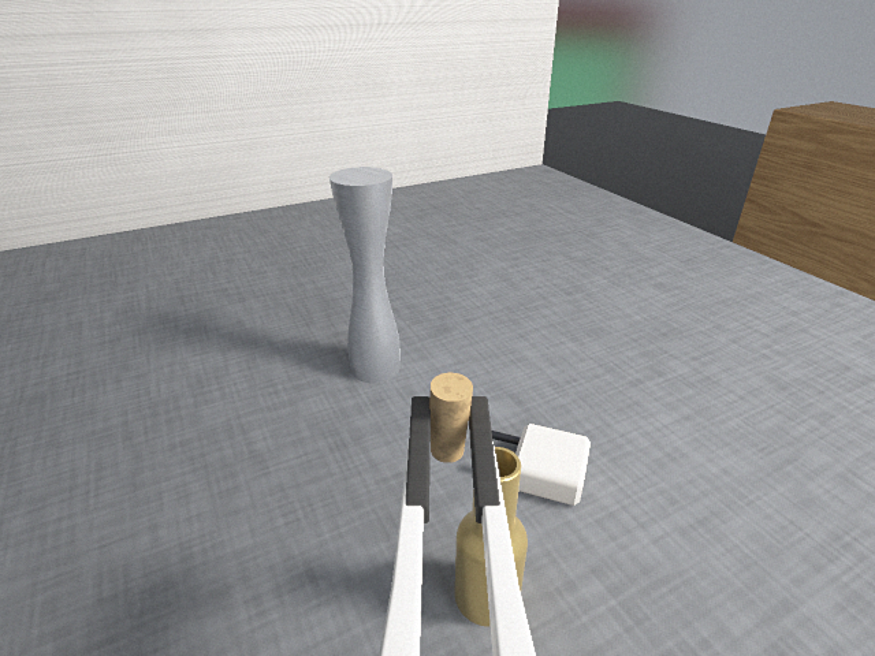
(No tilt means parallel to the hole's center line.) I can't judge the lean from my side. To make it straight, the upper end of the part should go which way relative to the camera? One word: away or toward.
away
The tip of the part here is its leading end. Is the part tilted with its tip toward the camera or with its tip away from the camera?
It's tilted 3° with its tip away from the camera.
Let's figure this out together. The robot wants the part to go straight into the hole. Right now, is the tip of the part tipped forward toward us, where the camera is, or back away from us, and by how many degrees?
Back away from us, 3 degrees.
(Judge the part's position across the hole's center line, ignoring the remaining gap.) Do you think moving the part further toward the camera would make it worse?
Yes
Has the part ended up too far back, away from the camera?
No
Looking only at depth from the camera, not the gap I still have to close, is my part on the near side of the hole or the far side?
It's on the near side.
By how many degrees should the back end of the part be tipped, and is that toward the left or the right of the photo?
3°, toward the left.
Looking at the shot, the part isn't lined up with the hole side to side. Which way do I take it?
Right
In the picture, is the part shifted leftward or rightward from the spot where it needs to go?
It's shifted leftward.
